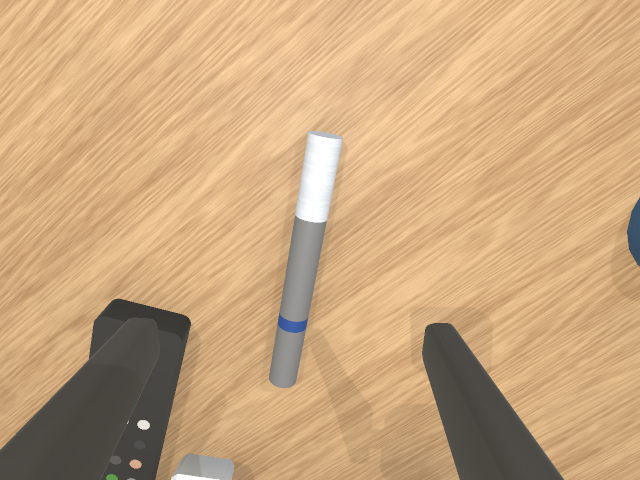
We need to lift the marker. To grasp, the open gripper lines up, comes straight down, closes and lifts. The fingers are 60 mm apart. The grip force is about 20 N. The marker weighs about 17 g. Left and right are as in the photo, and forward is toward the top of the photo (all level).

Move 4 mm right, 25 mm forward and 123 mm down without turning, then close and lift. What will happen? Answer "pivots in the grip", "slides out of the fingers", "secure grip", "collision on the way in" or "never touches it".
secure grip

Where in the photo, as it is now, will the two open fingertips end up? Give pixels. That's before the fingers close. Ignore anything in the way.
(249, 139) and (377, 142)

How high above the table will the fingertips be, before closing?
5 mm
